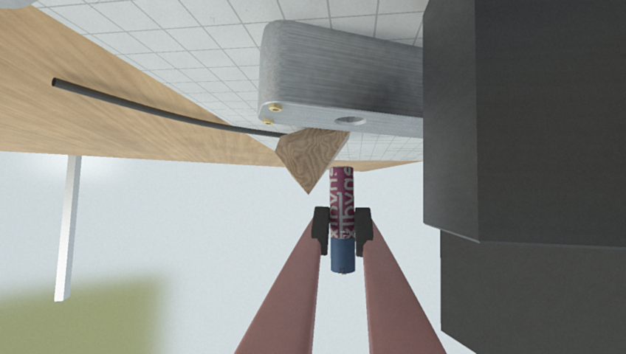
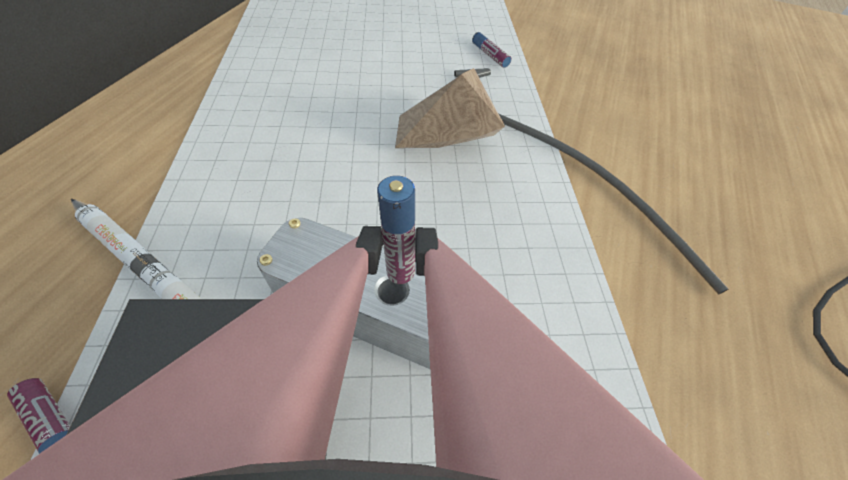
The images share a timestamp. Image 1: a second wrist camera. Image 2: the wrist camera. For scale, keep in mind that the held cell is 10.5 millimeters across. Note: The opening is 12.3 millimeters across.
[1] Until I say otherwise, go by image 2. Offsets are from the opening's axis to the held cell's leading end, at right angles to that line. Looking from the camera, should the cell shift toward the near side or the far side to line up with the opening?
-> Far side
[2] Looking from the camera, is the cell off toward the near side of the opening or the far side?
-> Near side
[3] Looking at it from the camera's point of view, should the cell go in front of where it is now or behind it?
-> behind
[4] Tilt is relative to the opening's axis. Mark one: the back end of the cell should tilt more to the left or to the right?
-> right
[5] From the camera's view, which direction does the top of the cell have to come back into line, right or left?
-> Right
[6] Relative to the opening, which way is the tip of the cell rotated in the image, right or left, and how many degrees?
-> Right, 2 degrees
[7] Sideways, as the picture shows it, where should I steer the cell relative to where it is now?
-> Further left
